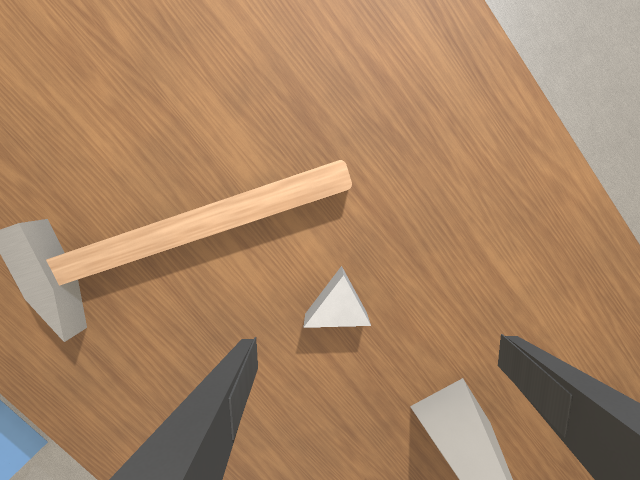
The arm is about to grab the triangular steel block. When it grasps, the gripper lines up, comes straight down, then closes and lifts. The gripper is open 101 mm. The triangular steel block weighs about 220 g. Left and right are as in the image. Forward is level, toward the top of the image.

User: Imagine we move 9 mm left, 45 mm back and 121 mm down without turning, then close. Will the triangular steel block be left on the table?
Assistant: No
